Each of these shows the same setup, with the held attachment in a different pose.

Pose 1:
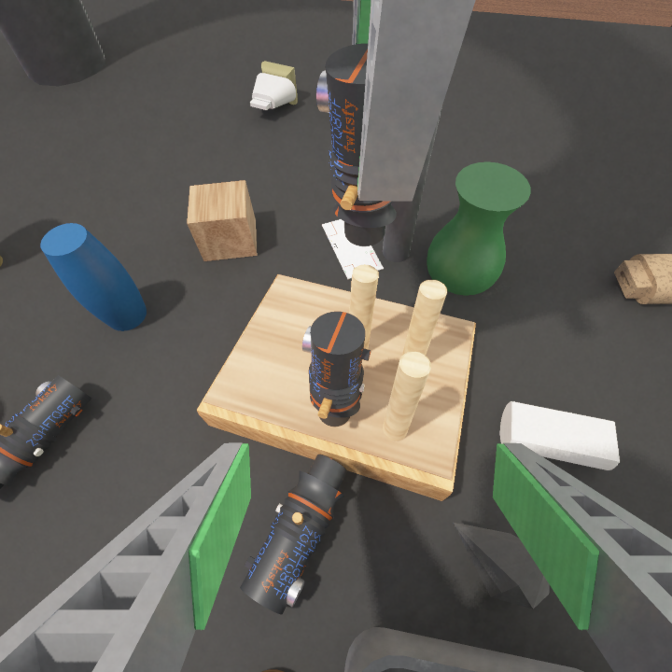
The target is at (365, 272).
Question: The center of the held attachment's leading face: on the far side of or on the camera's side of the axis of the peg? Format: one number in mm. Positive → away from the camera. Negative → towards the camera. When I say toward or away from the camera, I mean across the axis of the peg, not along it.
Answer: 0
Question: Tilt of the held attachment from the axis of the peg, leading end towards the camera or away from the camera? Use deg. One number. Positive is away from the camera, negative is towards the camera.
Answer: 8.6
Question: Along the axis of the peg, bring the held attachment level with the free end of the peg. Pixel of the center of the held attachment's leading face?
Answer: (361, 270)
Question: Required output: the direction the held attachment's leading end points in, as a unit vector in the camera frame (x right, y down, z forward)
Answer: [0.07, 0.50, 0.86]

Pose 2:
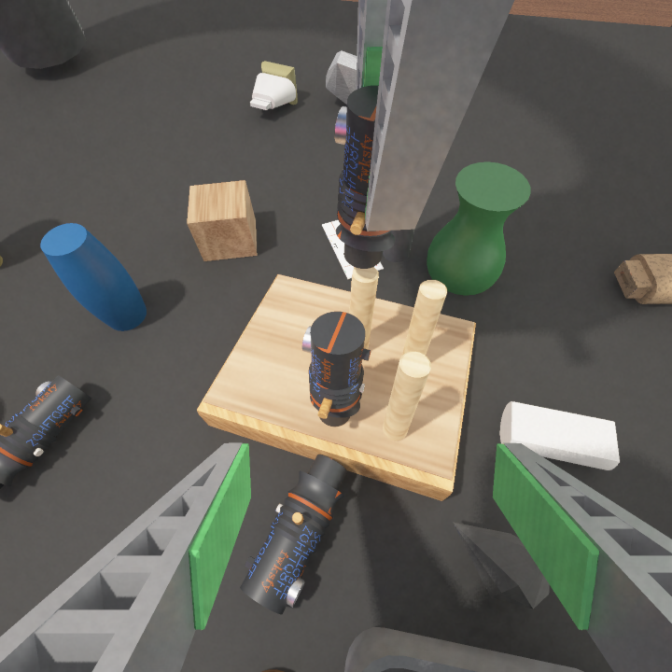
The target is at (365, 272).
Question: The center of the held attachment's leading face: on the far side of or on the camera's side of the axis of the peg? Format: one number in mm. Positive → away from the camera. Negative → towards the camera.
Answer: 0
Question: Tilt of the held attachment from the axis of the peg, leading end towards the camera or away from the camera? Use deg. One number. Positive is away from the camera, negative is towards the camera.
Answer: 5.6
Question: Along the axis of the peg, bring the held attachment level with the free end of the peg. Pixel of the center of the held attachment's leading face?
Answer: (361, 271)
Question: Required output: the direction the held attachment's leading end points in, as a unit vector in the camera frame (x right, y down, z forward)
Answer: [-0.03, 0.54, 0.84]

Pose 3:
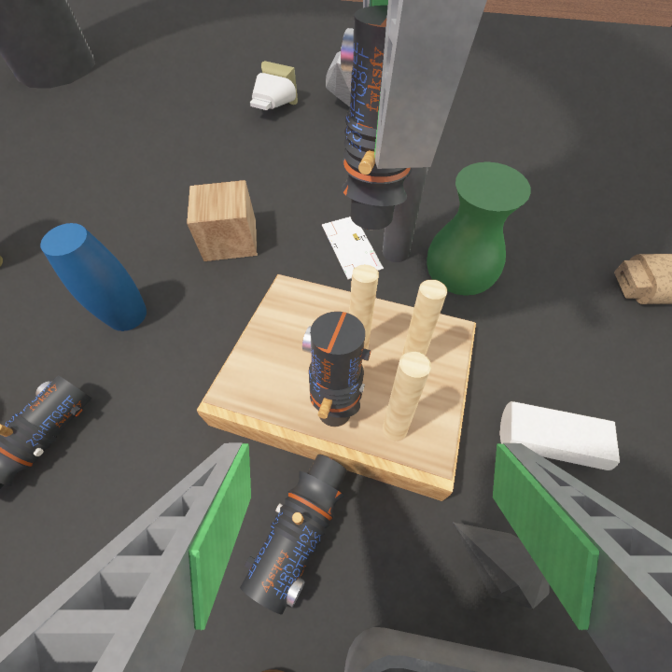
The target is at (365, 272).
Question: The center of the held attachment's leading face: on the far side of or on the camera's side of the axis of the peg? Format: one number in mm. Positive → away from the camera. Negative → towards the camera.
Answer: 0
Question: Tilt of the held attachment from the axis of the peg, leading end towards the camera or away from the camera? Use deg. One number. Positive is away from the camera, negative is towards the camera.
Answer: 0.0
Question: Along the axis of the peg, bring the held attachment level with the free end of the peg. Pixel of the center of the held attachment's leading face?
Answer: (365, 272)
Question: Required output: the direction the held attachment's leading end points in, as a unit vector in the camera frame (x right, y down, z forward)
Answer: [-0.02, 0.62, 0.79]

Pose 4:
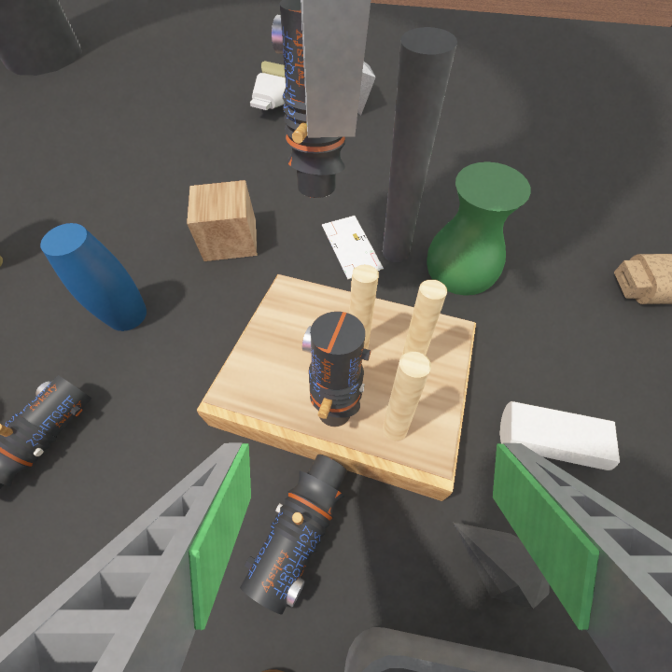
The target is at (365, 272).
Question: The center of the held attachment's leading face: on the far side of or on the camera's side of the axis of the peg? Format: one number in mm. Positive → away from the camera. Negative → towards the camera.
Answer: 23
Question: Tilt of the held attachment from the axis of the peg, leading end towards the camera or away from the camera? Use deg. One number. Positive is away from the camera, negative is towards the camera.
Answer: 0.0
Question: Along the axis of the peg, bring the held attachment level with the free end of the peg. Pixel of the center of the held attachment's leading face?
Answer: (317, 234)
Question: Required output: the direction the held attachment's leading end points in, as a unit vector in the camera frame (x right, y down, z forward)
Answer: [-0.02, 0.62, 0.79]

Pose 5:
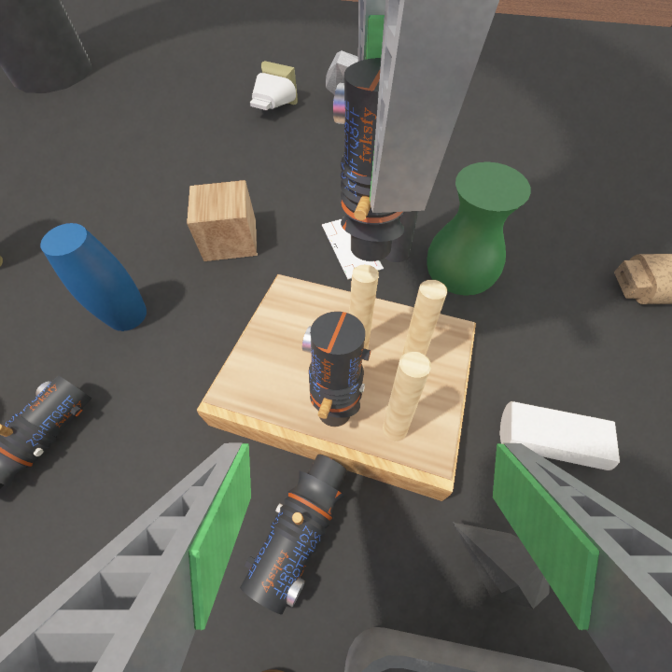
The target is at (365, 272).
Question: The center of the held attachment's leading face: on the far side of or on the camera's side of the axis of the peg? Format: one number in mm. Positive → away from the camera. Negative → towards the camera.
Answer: -5
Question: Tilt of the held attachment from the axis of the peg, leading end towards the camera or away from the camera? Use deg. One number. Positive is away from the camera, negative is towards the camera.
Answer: 3.4
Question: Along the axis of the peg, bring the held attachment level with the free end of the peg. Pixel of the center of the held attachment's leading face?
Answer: (366, 280)
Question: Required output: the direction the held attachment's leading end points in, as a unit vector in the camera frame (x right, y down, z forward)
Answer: [0.02, 0.57, 0.82]

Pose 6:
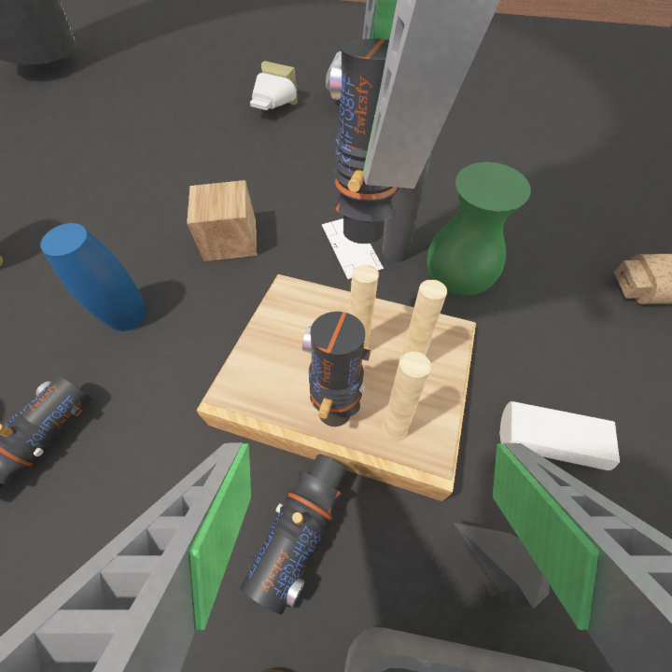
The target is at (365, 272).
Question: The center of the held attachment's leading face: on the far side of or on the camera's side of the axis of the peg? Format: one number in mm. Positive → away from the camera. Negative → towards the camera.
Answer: 2
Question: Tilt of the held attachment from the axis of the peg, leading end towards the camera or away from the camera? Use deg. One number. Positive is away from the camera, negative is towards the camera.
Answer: -2.4
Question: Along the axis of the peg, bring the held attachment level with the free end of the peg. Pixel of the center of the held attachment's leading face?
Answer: (359, 268)
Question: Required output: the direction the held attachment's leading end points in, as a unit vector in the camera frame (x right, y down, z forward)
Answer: [-0.01, 0.65, 0.76]

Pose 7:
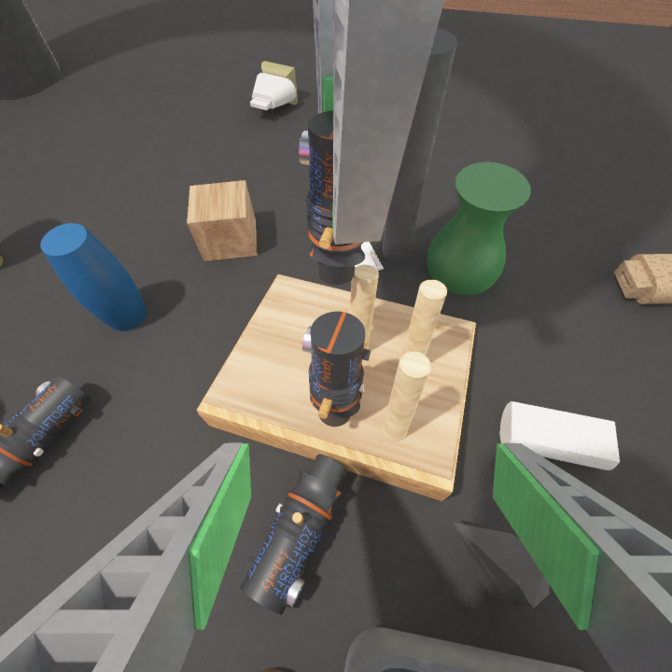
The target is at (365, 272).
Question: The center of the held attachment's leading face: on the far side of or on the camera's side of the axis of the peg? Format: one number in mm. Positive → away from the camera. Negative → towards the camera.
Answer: -2
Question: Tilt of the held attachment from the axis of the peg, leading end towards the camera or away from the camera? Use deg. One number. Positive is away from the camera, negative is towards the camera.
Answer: 0.0
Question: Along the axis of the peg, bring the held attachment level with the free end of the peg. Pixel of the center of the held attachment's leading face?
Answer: (336, 273)
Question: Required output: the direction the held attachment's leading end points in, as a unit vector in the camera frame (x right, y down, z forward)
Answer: [-0.02, 0.62, 0.79]

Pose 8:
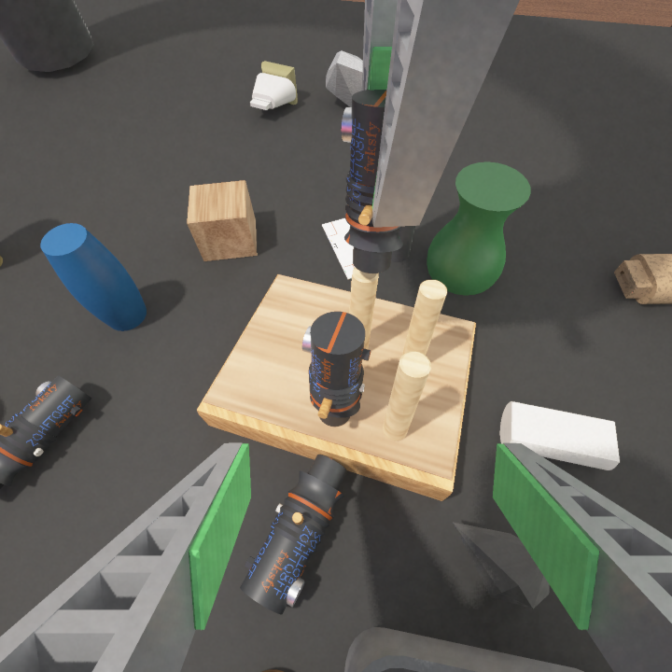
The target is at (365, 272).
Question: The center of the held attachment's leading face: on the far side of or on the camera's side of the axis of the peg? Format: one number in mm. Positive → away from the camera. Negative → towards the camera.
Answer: -1
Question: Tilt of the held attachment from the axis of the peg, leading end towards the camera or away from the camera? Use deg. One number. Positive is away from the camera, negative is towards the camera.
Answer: -6.6
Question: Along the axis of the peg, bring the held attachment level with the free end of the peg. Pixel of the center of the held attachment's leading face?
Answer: (370, 274)
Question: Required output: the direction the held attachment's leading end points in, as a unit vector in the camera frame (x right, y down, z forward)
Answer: [0.00, 0.71, 0.71]
